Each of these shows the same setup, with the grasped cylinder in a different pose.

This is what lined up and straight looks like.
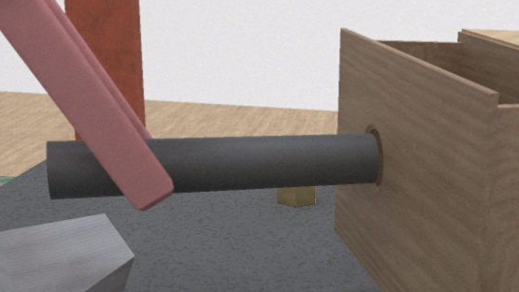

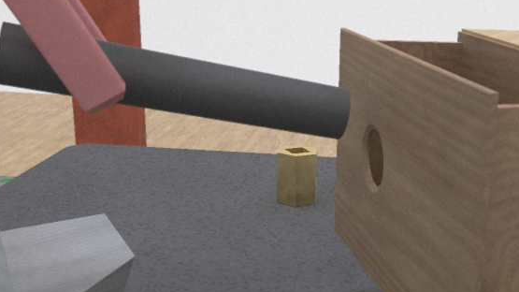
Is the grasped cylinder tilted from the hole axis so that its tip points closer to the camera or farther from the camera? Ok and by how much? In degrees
Farther, 3°

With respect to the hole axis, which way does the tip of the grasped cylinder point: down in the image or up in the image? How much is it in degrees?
Down, 10°
